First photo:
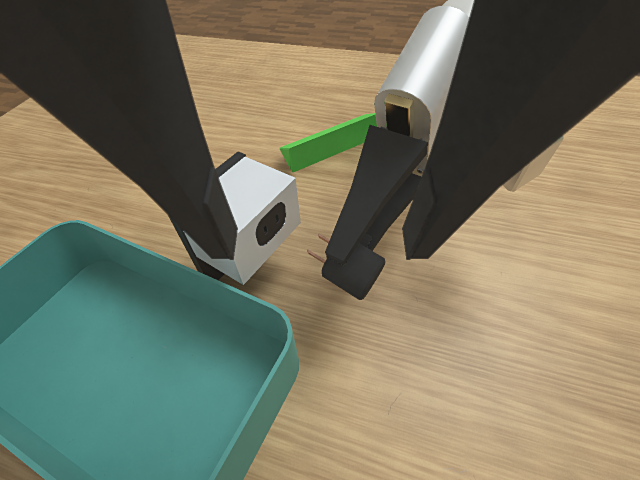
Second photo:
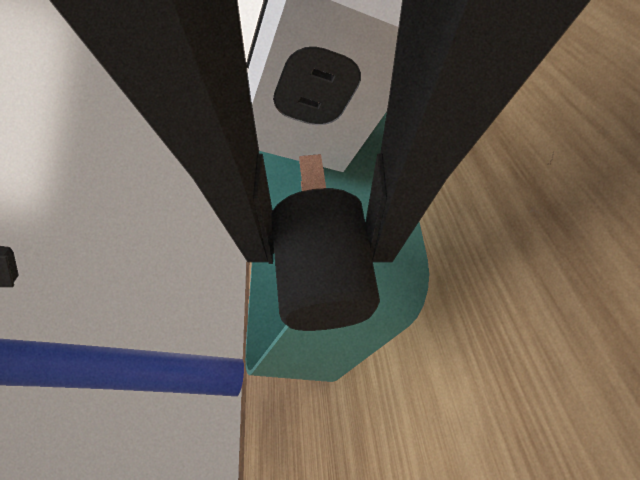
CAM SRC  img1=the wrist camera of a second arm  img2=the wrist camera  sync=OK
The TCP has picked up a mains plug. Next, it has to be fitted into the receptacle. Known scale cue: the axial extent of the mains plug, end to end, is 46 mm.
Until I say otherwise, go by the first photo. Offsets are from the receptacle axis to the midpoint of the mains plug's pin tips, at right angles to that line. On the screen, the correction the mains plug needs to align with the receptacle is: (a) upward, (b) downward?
(b) downward
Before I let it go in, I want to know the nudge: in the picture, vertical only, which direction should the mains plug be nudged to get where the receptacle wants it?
Down
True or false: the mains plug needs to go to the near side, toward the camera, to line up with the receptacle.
False
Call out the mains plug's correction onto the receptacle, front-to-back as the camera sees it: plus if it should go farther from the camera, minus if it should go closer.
+1 mm
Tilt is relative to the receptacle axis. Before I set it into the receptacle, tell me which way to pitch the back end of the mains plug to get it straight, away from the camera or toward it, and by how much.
Toward the camera by 7°
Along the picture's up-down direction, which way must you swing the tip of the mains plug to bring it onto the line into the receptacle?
Downward
